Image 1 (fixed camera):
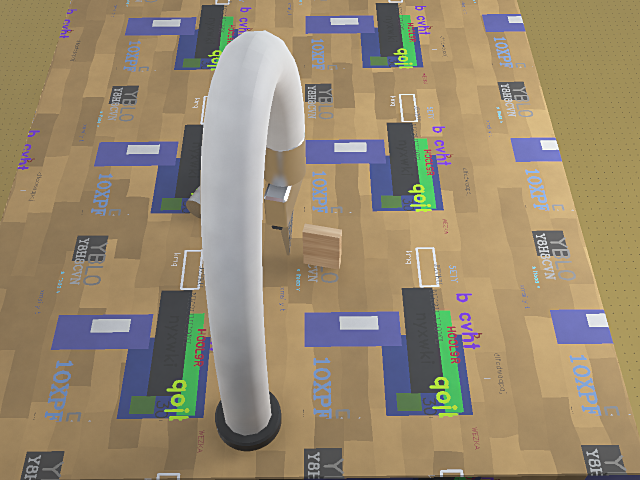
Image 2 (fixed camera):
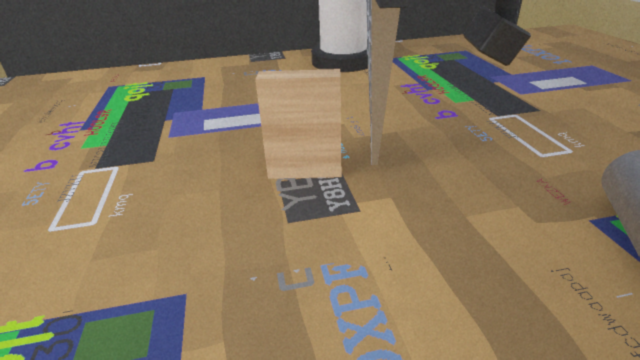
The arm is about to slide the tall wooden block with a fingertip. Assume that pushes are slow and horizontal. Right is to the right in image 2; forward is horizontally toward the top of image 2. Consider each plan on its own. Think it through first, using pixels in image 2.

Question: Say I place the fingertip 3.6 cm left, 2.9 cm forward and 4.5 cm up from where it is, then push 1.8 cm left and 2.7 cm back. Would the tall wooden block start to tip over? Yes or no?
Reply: Center of mass: (302, 126)
Path: (326, 96) to (302, 111)
The push is 5.1 cm up, and the edge of the base is 1.0 cm past the center of mass.
Tipping takes table friction over about 0.2, and most tables have more.
Answer: Yes

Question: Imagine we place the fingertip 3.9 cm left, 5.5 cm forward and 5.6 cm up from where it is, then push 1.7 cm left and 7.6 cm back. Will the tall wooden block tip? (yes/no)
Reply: Center of mass: (302, 126)
Path: (321, 72) to (296, 110)
The push is 6.3 cm up, and the edge of the base is 1.0 cm past the center of mass.
Tipping takes table friction over about 0.2, and most tables have more.
Answer: yes

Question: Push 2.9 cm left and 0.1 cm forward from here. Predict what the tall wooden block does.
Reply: Center of mass: (302, 126)
Path: (374, 163) to (337, 164)
The line of the push goes through the center of mass.
That leaves almost no lever to turn it.
Answer: It slides along with almost no turn.

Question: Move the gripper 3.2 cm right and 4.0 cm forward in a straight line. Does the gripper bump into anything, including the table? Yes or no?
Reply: Path of the gripper's tip: (374, 163) to (406, 138)
Height above the table: 0.7 cm to 0.7 cm
Nothing is in the way.
Answer: No

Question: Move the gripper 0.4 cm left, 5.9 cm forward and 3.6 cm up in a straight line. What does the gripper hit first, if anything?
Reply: Path of the gripper's tip: (374, 163) to (363, 91)
Height above the table: 0.7 cm to 4.3 cm
Nothing is in the way.
Answer: Nothing

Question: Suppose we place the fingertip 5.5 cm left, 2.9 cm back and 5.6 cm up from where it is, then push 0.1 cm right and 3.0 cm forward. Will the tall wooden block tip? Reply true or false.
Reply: Center of mass: (302, 126)
Path: (297, 114) to (300, 97)
The push is 6.3 cm up, and the edge of the base is 0.8 cm past the center of mass.
Tipping takes table friction over about 0.1, and most tables have more.
Answer: true
